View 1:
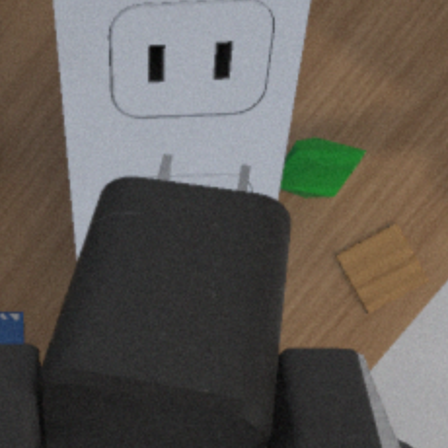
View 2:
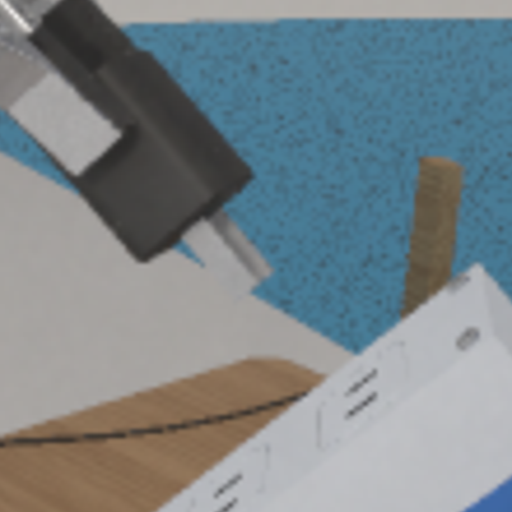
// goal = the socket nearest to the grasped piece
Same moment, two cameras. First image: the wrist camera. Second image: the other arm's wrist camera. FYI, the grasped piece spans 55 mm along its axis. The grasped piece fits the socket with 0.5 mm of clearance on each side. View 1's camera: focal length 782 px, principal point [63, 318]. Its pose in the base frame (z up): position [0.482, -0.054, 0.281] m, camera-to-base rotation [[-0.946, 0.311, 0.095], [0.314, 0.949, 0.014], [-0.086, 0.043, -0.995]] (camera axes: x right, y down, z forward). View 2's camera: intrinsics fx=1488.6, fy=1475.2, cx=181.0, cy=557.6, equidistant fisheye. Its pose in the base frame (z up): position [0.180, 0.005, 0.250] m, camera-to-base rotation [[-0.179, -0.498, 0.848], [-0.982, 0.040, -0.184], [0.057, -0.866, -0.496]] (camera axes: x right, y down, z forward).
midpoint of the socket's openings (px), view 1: [189, 62]
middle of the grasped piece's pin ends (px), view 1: [204, 173]
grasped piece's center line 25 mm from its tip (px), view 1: [182, 280]
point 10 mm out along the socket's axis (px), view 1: [192, 91]
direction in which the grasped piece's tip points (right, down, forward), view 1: [0.25, -0.74, 0.63]
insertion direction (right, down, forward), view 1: [0.04, -0.75, 0.66]
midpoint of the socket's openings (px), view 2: [361, 394]
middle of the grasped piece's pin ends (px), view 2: [255, 286]
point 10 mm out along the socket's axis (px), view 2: [331, 360]
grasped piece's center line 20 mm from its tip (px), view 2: [194, 213]
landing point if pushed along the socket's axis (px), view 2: [358, 397]
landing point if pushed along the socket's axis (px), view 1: [191, 66]
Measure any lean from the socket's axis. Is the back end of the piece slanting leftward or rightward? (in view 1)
It slants leftward.
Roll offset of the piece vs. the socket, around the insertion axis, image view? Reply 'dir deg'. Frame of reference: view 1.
cw 3
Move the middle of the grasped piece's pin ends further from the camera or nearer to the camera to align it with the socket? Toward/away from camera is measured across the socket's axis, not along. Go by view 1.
nearer
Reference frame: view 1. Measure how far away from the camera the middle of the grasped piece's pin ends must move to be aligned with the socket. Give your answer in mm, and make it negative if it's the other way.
-1
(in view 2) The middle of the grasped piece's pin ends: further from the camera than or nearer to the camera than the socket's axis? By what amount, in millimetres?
0 mm
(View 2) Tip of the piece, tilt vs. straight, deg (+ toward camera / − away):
11°
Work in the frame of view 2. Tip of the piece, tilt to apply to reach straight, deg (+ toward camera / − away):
-11°
